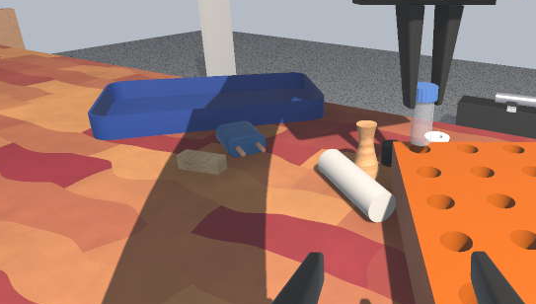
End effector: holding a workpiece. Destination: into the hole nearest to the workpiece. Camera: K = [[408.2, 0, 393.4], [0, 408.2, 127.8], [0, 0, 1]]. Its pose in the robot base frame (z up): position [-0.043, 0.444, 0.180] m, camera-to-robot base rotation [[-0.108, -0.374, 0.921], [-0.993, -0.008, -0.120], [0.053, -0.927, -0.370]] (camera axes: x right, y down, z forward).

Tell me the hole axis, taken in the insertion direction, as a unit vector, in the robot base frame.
[0.00, 0.00, -1.00]
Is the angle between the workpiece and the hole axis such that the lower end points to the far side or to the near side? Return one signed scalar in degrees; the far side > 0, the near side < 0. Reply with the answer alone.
0
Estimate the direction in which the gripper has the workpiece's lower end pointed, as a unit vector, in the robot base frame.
[0.00, 0.00, -1.00]
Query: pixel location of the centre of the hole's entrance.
[419, 148]
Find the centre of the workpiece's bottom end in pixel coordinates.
[420, 142]
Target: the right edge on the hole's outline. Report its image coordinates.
[430, 149]
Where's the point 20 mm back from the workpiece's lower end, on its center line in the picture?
[422, 120]
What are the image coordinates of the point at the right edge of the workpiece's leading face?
[429, 143]
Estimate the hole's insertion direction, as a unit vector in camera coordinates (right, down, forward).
[-0.05, 0.93, 0.37]
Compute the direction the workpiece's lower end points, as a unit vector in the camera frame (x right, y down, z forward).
[-0.05, 0.93, 0.37]
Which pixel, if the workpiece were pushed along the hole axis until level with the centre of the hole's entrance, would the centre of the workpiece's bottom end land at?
[419, 148]
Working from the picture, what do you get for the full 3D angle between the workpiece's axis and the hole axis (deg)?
0
